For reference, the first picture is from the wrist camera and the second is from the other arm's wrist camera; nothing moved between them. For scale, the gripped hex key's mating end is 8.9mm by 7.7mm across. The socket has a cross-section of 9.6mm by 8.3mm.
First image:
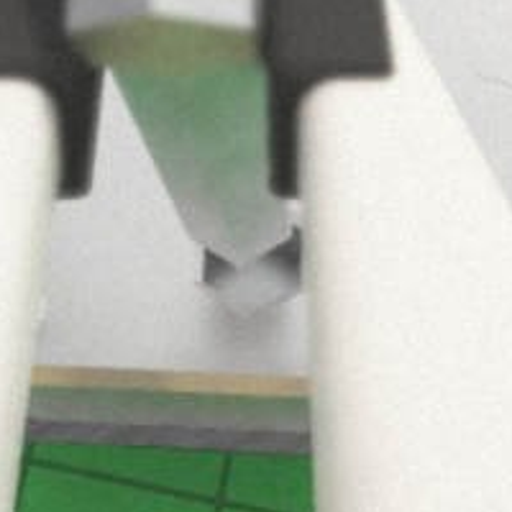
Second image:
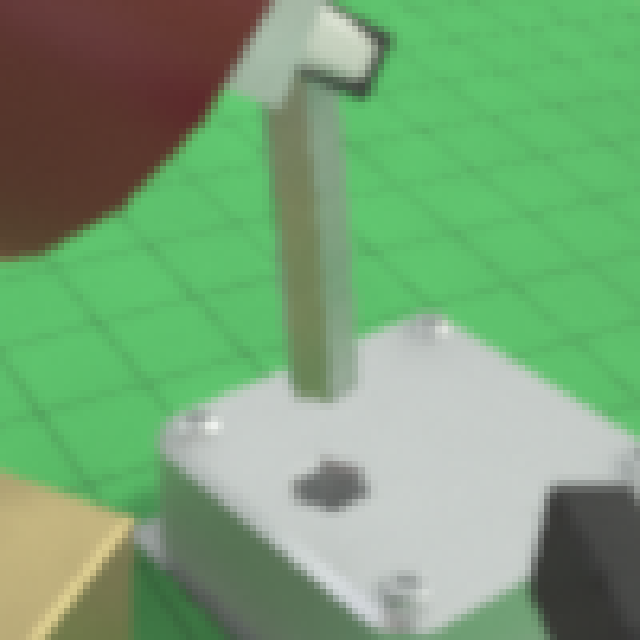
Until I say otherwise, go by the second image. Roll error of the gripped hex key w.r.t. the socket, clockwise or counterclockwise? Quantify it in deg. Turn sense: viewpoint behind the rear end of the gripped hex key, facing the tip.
counterclockwise, 3°
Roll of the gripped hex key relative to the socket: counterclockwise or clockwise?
counterclockwise
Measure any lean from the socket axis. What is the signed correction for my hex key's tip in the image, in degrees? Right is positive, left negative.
-5°
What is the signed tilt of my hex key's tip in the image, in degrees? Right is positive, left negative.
5°
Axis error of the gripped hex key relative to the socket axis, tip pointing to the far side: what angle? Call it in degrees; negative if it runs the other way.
+2
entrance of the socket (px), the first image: (252, 252)
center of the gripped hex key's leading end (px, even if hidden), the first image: (240, 210)
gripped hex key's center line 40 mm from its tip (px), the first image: (192, 44)
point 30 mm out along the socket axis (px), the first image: (244, 130)
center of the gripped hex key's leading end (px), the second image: (323, 386)
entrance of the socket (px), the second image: (327, 484)
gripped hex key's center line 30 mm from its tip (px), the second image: (304, 157)
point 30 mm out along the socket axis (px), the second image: (335, 270)
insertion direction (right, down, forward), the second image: [0.08, 0.77, 0.64]
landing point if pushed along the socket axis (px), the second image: (319, 484)
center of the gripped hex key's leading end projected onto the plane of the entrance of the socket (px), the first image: (244, 261)
